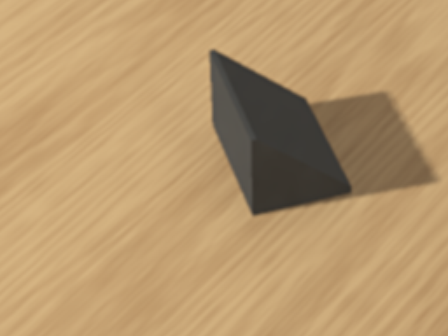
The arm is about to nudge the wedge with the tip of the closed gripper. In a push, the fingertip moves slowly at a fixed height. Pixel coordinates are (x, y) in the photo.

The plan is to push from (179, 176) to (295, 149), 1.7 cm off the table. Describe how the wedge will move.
It slides, and turns counterclockwise by about 45° (seen from above).
